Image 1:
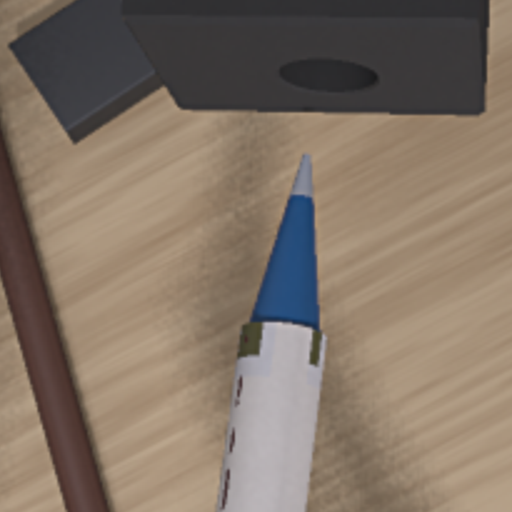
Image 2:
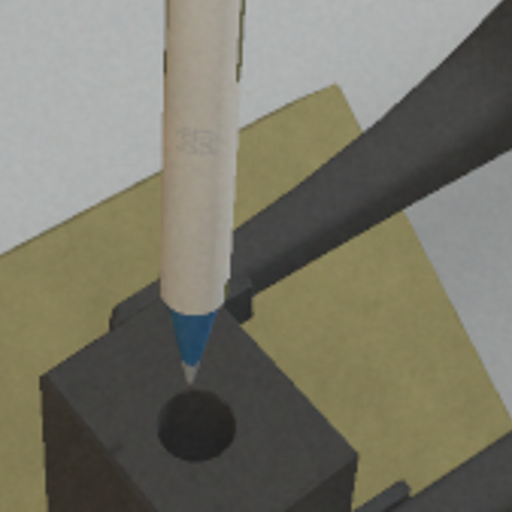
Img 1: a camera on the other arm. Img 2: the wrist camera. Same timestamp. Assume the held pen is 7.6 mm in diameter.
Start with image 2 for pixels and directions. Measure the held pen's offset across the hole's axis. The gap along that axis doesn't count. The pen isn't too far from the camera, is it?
Yes, it is.
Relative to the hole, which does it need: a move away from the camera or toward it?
toward
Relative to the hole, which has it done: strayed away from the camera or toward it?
away
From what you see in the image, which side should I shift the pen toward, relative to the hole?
The right
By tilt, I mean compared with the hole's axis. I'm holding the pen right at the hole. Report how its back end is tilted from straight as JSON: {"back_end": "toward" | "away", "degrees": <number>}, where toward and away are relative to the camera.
{"back_end": "away", "degrees": 4}
